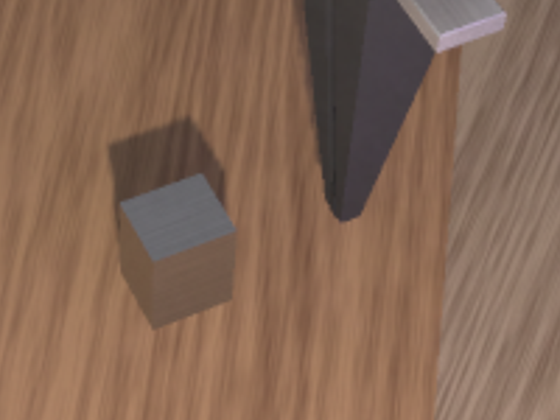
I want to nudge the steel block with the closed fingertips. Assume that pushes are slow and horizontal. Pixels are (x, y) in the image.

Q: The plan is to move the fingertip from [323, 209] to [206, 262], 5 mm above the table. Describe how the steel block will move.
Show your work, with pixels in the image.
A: In the image, it goes mostly left.
The center of mass is at [177, 252]. Projected to the push's height, it's at [176, 276].
The push's line passes through the center of mass.
Pushing left, through the center of mass, slides it with almost no turn.
Answer: It slides along with almost no turn.
